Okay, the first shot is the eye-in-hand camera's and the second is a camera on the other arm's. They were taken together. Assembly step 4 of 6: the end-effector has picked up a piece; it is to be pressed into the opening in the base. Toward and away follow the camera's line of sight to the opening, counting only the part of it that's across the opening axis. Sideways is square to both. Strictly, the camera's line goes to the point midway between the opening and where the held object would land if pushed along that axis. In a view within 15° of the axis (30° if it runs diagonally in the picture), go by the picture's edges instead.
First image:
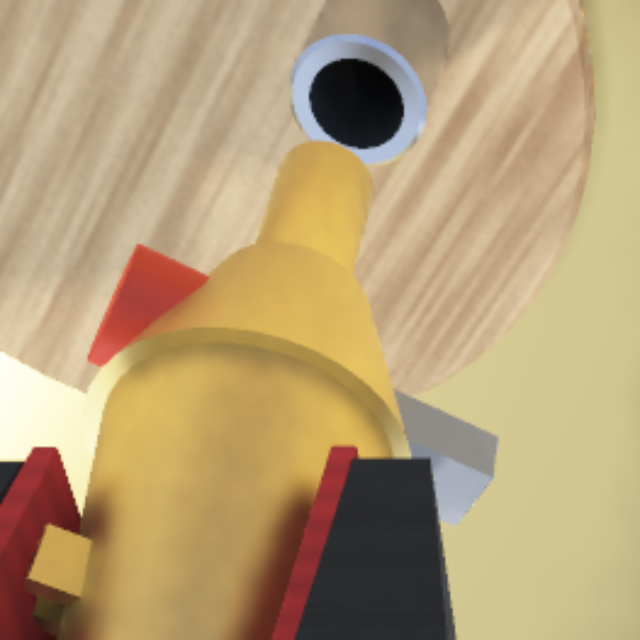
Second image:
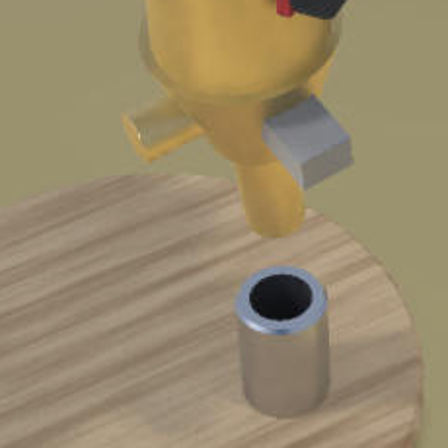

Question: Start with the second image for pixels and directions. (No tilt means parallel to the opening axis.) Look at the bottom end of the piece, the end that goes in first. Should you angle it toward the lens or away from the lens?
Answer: toward
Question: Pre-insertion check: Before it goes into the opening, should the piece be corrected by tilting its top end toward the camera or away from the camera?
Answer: Its top end should be tilted 7° away from the camera.
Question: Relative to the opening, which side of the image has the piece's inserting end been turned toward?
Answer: Right
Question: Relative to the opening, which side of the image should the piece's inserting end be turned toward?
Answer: Left
